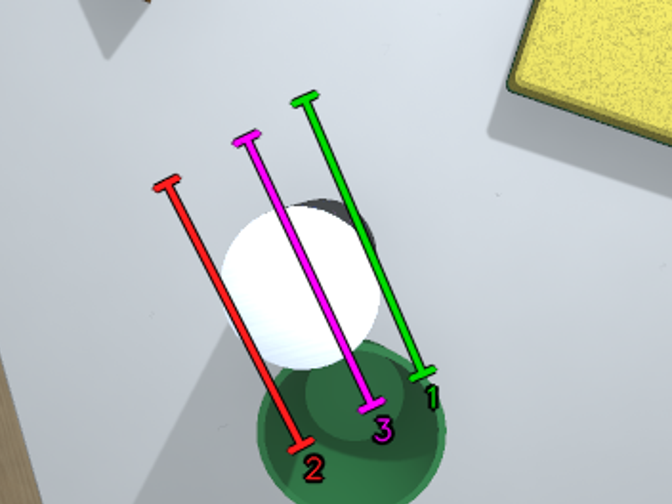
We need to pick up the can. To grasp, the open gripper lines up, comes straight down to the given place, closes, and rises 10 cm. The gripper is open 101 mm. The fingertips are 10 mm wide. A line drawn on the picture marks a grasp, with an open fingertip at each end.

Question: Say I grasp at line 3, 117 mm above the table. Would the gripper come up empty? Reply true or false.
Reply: false
